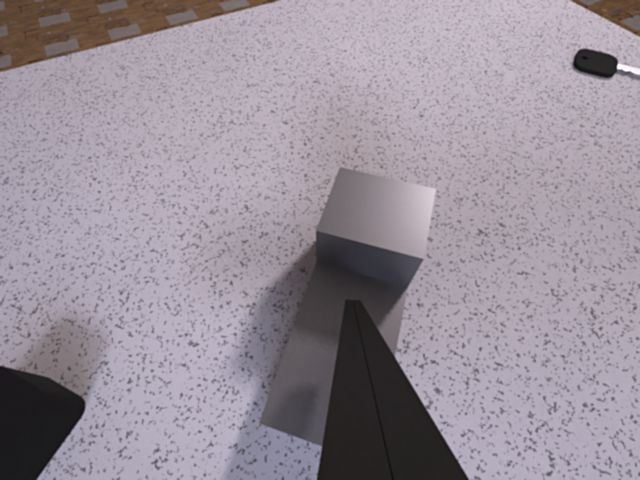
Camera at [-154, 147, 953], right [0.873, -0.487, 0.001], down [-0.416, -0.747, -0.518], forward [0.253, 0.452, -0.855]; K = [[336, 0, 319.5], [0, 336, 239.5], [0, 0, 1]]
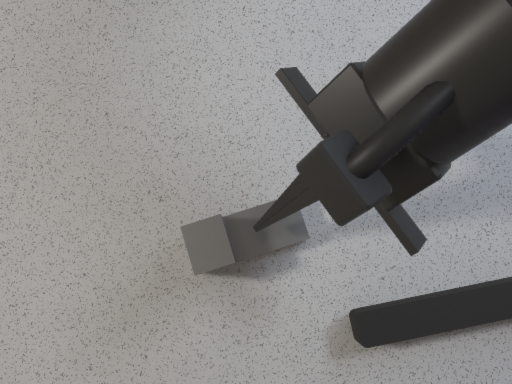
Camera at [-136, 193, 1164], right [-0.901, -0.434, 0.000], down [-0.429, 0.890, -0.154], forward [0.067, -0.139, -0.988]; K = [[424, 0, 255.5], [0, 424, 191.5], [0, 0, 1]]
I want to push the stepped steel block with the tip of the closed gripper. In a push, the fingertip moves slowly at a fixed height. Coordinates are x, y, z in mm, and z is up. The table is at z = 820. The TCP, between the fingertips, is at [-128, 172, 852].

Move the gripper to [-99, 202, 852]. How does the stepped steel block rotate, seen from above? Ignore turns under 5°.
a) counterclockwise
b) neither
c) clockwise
b

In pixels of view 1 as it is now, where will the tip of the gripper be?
[376, 209]
